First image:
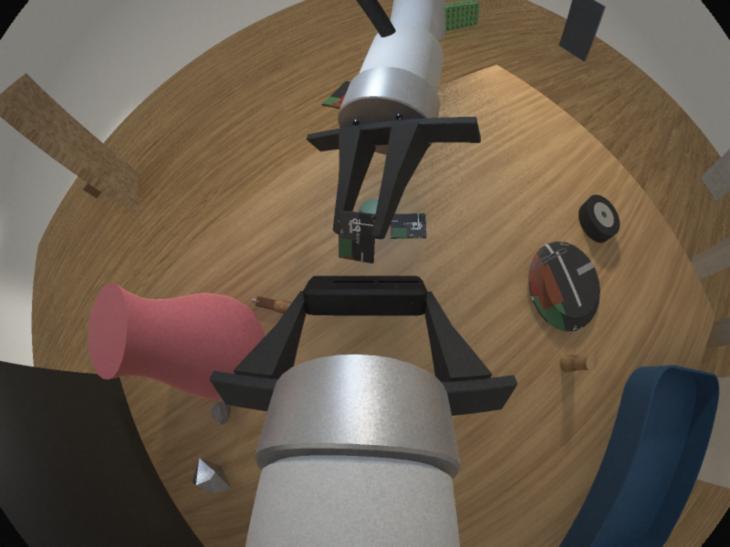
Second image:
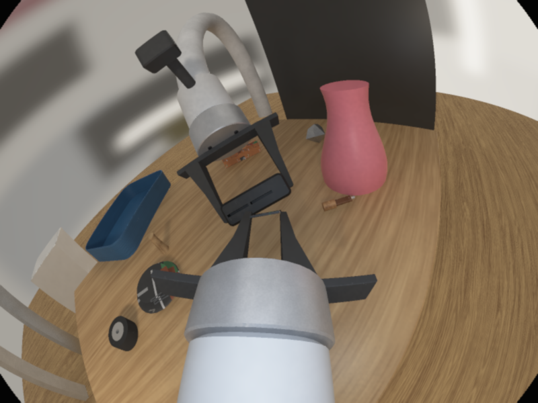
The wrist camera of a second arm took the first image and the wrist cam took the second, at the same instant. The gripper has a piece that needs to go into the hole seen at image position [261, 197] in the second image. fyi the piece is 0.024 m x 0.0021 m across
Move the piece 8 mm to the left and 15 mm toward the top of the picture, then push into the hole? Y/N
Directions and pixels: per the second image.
No. Swing the piece's back end 4° to the right and 3° toward the bottom of the picture, pivoting on its leading end. Turn it 19° anticlockwise, as seen from its back end. Then make that move, and slide it straight in.
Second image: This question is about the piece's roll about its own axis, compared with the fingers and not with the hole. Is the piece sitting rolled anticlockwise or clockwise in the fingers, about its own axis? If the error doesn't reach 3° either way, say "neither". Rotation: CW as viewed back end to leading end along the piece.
anticlockwise
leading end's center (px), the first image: [356, 260]
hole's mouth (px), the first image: [353, 281]
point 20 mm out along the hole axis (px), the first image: [352, 249]
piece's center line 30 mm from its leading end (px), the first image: [356, 215]
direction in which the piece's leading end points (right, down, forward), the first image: [-0.02, 0.89, 0.45]
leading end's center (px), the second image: [268, 213]
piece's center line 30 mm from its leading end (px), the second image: [264, 214]
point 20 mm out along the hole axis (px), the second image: [259, 197]
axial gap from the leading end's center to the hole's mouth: 8 mm
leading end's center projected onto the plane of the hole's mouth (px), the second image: [269, 212]
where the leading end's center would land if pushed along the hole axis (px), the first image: [356, 271]
